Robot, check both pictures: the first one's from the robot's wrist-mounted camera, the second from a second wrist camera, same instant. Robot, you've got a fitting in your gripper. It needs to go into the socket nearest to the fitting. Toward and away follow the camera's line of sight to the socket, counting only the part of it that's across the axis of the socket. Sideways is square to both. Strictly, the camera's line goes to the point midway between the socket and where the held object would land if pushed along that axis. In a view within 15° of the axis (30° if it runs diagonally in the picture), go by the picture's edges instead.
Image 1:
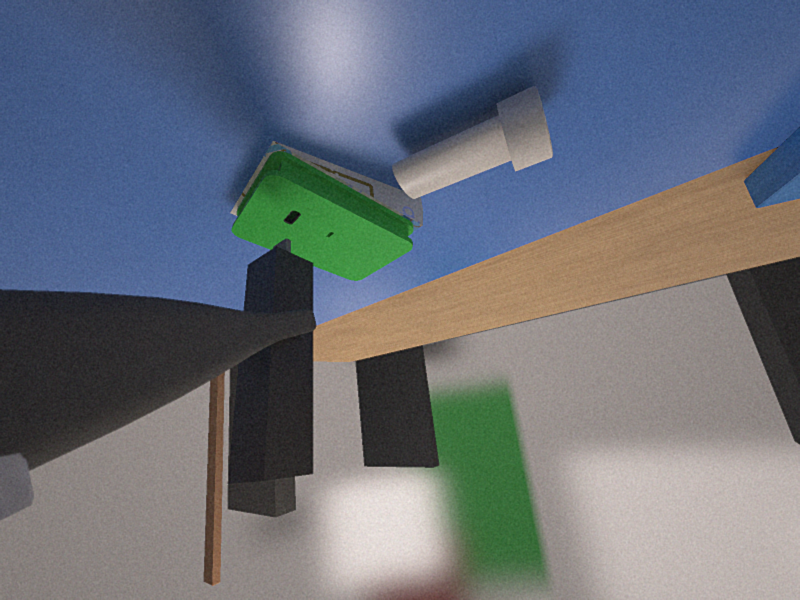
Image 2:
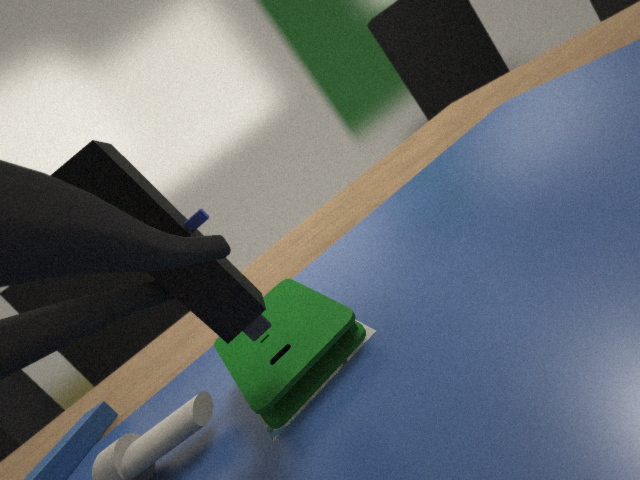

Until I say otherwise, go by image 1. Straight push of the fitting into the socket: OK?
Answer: Not yet. Swing the fitting's tail end 8° left and 3° farther from the camera, pivoting on its tip. Roll it 14° counterclockwise, as seen from its tail end. Move the fitting 1.4 mm right. Then guide it straight in.

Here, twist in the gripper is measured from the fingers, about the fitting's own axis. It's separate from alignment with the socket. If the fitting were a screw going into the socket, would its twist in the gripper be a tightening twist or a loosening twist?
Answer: It would be a loosening twist of 18 degrees.
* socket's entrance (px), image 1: (292, 217)
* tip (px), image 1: (282, 243)
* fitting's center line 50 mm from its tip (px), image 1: (275, 393)
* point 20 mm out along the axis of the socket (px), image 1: (281, 266)
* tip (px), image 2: (262, 332)
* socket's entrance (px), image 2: (280, 354)
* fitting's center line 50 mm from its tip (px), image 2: (143, 220)
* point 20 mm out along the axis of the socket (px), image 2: (245, 313)
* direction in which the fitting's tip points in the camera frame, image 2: [0.63, 0.72, 0.31]
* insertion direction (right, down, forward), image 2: [0.51, 0.77, 0.38]
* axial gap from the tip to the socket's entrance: 11.6 mm
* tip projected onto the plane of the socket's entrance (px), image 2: (282, 355)
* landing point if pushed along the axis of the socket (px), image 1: (288, 216)

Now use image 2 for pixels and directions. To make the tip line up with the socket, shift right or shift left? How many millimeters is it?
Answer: left, 0.2 mm
